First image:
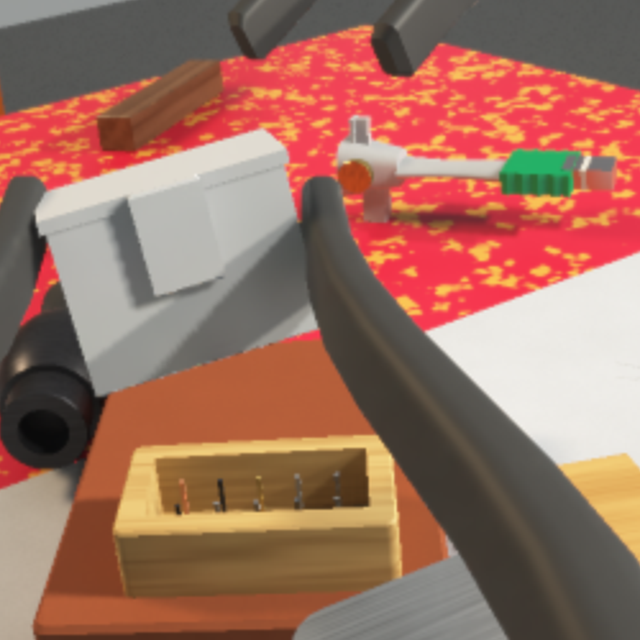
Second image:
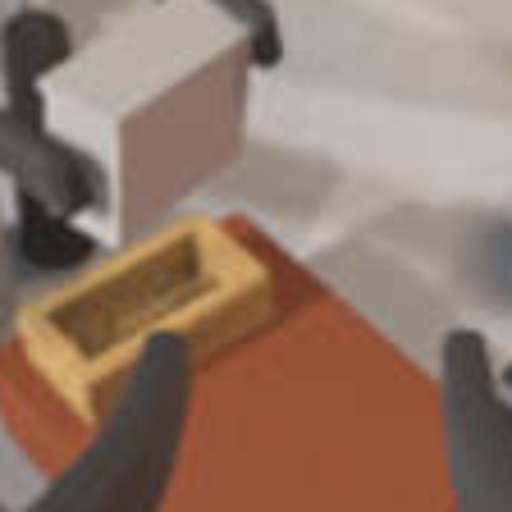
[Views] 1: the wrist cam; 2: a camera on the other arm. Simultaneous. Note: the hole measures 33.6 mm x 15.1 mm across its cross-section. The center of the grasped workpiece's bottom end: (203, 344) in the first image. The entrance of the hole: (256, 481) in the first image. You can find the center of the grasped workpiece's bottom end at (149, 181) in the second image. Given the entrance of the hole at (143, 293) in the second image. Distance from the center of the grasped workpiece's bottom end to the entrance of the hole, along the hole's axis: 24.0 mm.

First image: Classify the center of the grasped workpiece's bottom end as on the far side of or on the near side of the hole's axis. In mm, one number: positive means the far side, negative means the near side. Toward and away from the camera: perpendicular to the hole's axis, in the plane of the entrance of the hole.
+0.5
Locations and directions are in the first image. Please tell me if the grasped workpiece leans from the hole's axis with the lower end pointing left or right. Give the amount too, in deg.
Right, 7°
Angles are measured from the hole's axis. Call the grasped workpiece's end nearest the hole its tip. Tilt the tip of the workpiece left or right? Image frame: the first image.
Left
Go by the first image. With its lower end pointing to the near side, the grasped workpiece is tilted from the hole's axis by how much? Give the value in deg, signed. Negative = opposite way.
+5
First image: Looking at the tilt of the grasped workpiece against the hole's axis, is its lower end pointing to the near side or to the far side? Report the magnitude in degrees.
Near side, 5°
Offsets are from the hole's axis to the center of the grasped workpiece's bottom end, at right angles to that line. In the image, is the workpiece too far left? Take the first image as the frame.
Yes
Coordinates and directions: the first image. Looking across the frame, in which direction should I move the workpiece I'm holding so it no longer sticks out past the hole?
To the right.
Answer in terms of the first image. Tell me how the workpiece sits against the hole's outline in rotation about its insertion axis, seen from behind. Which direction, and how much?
Counterclockwise, 16 degrees
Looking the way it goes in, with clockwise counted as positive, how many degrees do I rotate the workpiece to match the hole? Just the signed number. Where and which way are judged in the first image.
+16
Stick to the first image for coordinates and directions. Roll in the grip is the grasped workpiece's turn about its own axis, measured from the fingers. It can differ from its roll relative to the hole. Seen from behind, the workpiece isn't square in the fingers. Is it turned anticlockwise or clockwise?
anticlockwise
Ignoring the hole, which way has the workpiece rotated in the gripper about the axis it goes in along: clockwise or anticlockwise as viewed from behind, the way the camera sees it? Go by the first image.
anticlockwise
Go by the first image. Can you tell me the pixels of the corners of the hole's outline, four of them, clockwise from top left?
(154, 457), (366, 447), (369, 507), (140, 516)
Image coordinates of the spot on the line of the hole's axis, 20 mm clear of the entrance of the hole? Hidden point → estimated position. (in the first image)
(241, 365)
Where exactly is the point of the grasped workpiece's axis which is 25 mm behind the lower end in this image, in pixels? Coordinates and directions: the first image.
(158, 182)
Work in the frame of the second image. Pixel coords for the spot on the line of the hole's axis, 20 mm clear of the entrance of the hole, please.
(128, 213)
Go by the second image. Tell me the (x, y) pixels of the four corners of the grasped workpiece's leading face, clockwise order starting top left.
(49, 210), (177, 119), (242, 154), (118, 251)
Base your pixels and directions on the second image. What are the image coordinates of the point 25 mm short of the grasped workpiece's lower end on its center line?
(153, 59)
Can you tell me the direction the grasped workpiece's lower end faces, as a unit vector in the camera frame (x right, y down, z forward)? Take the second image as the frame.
[-0.13, 0.67, 0.73]
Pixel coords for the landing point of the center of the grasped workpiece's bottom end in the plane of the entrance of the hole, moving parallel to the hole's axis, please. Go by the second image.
(166, 279)
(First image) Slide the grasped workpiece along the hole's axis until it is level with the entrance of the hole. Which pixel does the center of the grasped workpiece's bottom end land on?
(223, 483)
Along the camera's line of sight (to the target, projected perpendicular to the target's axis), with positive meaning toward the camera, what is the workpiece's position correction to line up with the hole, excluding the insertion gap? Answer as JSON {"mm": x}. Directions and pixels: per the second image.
{"mm": 2.5}
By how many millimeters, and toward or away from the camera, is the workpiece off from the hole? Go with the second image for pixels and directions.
2.5 mm away from the camera.
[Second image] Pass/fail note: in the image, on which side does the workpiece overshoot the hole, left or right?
Right
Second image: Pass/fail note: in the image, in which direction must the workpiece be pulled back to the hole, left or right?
Left
